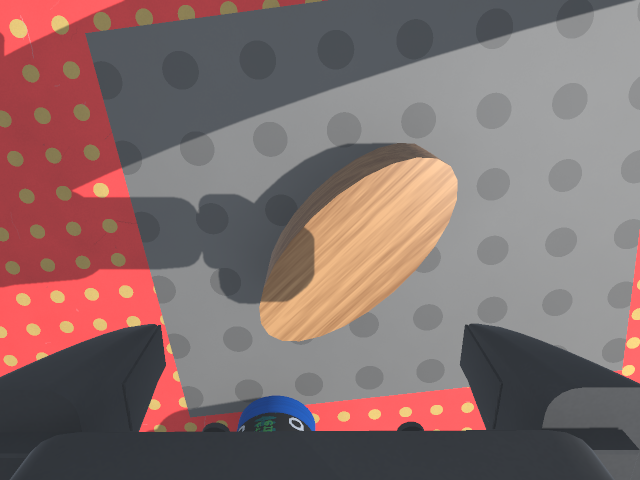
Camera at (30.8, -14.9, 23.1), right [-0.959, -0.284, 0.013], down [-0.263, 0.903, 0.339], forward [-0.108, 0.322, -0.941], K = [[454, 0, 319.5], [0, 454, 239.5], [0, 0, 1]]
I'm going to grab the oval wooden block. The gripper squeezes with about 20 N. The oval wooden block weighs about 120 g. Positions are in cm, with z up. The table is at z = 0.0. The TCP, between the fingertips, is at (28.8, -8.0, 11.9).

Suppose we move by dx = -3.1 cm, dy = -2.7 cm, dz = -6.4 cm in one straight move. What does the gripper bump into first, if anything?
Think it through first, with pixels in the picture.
Path of the gripper's tip: (313, 345) to (405, 220)
Height above the table: 11.9 cm to 5.5 cm
Nothing is in the way.
Answer: Nothing

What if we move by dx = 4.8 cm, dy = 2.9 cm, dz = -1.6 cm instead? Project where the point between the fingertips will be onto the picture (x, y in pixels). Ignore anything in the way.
(149, 355)

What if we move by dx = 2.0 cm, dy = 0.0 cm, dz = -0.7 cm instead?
(249, 316)

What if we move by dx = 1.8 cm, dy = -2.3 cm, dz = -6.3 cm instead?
(286, 197)
